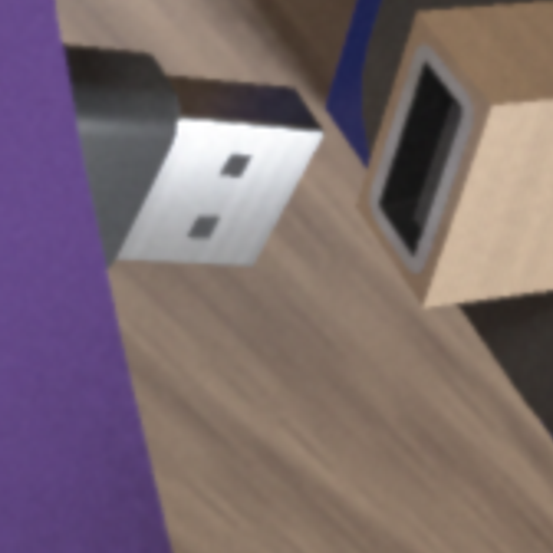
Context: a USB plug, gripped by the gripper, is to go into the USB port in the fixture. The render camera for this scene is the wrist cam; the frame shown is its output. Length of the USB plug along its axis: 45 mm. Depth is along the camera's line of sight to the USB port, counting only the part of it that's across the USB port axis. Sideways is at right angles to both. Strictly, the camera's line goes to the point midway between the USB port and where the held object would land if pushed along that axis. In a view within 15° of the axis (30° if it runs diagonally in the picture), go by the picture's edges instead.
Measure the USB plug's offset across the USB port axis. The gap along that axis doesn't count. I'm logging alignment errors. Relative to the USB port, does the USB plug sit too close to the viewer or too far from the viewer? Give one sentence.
It sits too far from the viewer.

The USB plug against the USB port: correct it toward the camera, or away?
toward the camera

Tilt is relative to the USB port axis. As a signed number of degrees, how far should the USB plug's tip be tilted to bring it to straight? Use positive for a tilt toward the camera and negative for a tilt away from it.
+8.6°

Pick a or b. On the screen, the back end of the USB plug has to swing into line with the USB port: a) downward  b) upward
a
